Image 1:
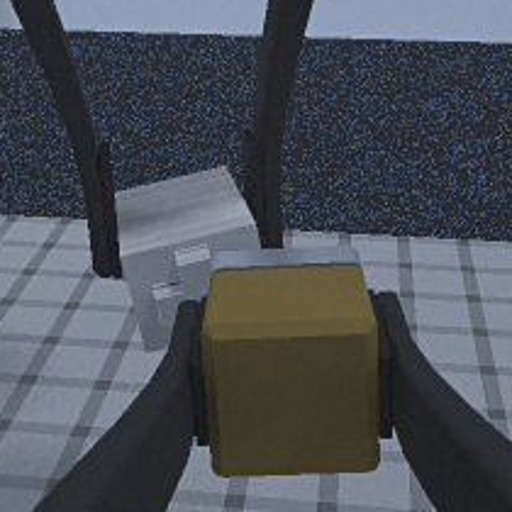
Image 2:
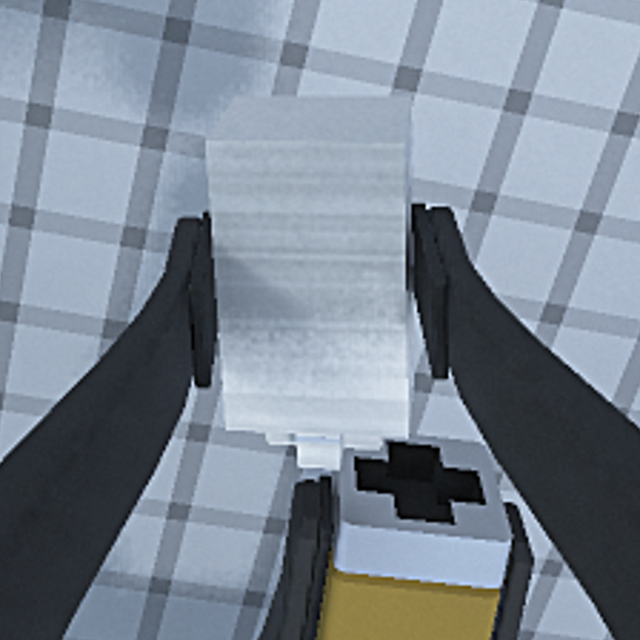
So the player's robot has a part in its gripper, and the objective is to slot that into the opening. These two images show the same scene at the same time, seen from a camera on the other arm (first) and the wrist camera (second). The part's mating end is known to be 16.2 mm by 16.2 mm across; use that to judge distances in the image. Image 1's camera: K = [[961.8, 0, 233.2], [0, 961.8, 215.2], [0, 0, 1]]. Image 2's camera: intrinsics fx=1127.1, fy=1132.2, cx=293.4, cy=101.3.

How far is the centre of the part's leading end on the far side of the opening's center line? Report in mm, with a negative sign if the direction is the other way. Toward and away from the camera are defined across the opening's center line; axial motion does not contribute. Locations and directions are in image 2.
-2.7
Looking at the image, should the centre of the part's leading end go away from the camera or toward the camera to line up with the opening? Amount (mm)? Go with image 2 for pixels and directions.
away, 2.7 mm
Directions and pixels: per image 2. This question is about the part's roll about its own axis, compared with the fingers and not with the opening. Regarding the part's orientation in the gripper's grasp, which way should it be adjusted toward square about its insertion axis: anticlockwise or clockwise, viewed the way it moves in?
Anticlockwise
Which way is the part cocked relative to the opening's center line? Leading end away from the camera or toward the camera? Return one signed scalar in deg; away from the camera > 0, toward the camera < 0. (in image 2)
2
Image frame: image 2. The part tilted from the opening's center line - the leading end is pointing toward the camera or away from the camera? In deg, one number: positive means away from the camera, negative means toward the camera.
2
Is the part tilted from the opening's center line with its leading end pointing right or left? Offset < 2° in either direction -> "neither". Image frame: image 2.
right
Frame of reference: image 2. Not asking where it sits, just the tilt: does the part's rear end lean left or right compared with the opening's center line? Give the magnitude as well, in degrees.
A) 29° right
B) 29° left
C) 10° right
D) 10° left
D
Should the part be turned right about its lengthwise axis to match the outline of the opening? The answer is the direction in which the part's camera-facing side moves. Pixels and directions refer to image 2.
yes
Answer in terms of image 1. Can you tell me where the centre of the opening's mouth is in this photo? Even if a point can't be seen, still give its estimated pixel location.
(288, 315)
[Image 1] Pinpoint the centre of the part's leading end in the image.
(204, 303)
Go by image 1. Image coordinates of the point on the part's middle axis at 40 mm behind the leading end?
(183, 229)
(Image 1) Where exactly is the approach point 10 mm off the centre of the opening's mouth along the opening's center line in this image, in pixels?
(287, 292)
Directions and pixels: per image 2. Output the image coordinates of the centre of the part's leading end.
(326, 435)
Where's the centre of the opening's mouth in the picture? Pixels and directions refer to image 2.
(418, 480)
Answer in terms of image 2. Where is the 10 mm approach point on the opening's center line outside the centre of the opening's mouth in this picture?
(430, 419)
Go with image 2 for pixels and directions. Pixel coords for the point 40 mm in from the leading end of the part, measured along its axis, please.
(315, 167)
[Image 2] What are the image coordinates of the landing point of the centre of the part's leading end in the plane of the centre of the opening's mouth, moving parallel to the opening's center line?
(320, 470)
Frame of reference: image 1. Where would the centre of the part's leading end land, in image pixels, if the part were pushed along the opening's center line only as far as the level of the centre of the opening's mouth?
(201, 316)
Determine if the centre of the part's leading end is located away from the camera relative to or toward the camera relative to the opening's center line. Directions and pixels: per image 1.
away
